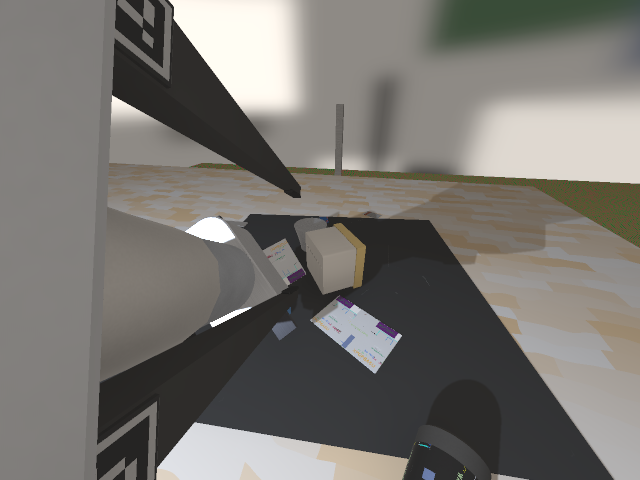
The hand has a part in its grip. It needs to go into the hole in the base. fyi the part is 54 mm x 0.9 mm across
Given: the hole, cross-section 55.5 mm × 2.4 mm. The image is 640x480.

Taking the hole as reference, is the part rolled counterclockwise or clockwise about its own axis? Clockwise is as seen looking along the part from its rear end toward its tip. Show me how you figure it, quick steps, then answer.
Across its tip, its midline runs from [285, 239] to [306, 273]
Matched to the hole, that would run from [287, 247] to [304, 266]
So it's rolled about 43° clockwise
=> clockwise

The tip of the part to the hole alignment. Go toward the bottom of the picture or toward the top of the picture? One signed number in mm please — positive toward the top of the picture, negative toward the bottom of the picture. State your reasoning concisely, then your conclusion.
Tip at [295, 255], hole at [313, 255]
Gap along the axis ≈ 24.4 mm
Pushed straight in, it lands at [313, 251]
Its miss has a component of 3.7 px toward the top of the picture
Scale that way ≈ 0.75 px/mm
Offset = 3.7 / 0.75 = 4.9 mm
=> -4.9

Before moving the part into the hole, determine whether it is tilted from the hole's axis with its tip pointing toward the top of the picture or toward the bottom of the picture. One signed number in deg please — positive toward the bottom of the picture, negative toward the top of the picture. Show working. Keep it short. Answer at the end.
Tip at [295, 255]
20 mm back along its center line: [282, 263]
If it were straight, that would be at [280, 259]
The difference has a component of 4.5 px toward the bottom of the picture
At about 0.79 px/mm, that's 4.5 / 0.79 = 5.7 mm
Its rear end leans asin(5.7 / 20) = 17° that way, so its tip points toward the top of the picture
=> -17
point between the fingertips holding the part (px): [265, 273]
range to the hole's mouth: 29.2 cm
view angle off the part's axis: 79 deg
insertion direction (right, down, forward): [0.94, -0.20, 0.29]
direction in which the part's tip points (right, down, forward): [0.83, -0.46, 0.30]
